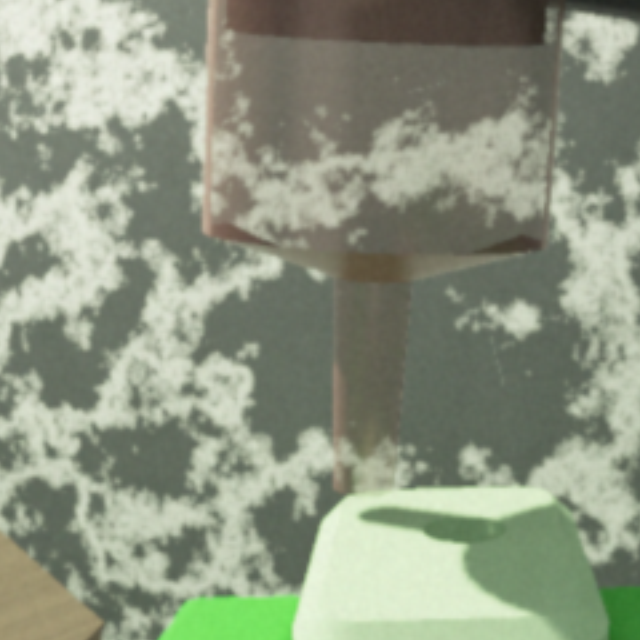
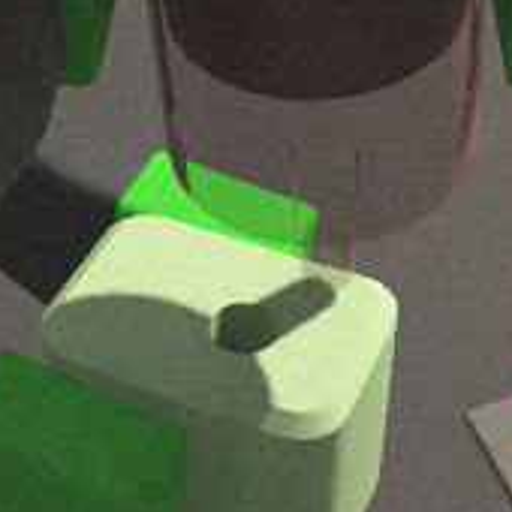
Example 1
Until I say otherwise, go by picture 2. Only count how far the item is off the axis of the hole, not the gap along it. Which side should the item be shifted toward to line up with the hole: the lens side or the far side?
the lens side
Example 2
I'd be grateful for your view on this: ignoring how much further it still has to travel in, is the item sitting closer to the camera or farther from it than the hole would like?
farther
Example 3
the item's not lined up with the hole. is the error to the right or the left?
to the right
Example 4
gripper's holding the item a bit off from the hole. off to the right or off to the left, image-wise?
to the right
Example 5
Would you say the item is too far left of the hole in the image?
No
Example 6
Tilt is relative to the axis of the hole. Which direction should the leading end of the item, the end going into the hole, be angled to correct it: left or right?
left
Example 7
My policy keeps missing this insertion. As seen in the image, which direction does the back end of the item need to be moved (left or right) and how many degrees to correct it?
Right, 3.0 degrees
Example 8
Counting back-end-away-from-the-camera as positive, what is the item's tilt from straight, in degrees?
-4.6 degrees
